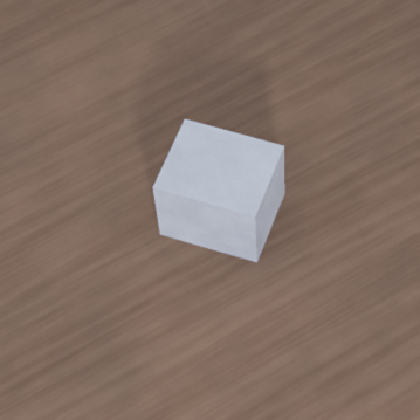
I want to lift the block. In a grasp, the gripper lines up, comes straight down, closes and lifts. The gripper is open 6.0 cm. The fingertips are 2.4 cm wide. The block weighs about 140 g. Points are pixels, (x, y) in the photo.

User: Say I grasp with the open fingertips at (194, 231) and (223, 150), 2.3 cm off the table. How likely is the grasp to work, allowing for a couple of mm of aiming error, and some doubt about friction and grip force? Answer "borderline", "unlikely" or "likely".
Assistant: likely
